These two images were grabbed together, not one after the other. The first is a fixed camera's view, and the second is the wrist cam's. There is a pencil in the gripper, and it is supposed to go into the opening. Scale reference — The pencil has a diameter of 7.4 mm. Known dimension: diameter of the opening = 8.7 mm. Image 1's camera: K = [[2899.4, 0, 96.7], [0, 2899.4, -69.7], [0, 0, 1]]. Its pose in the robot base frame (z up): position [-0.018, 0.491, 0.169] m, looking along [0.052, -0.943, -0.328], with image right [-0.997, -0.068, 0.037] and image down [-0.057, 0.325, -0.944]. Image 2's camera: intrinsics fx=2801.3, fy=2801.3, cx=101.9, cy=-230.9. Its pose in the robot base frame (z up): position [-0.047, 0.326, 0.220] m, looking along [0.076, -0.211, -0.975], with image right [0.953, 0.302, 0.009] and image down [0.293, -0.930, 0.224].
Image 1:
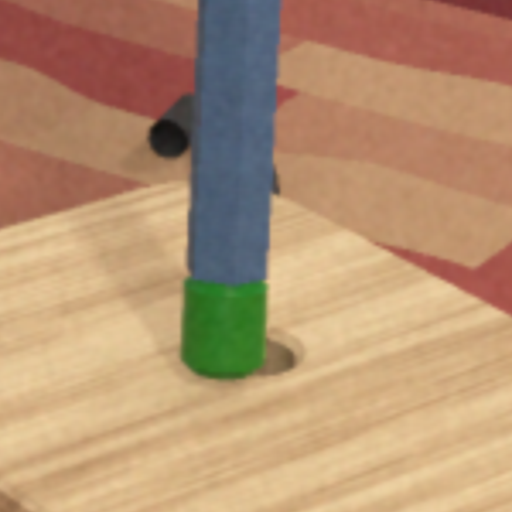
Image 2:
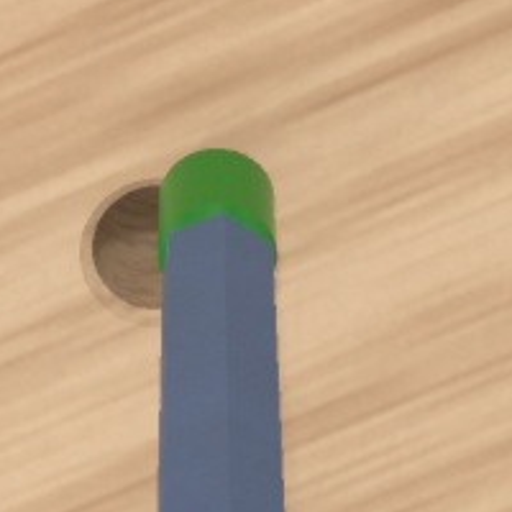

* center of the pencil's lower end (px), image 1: (221, 370)
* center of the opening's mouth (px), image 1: (247, 349)
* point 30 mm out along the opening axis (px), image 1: (266, 33)
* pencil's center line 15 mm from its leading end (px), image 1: (229, 202)
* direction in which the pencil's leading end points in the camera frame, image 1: [-0.04, 0.99, 0.16]
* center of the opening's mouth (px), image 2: (159, 253)
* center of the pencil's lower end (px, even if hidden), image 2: (216, 190)
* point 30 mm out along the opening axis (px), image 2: (174, 468)
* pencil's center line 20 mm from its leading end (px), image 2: (218, 369)
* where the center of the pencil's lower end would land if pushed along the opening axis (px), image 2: (216, 187)
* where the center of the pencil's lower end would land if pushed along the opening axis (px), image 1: (221, 376)

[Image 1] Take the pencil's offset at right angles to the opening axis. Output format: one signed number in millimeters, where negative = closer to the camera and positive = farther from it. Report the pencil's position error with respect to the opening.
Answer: -5.4

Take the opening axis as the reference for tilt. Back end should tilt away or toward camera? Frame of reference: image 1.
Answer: toward

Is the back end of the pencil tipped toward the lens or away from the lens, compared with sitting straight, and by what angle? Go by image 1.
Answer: Away from the lens, 10°

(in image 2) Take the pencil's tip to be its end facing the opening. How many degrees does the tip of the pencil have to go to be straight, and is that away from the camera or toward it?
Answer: 9°, away from the camera

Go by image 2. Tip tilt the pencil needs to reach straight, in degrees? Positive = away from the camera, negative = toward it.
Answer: +9°
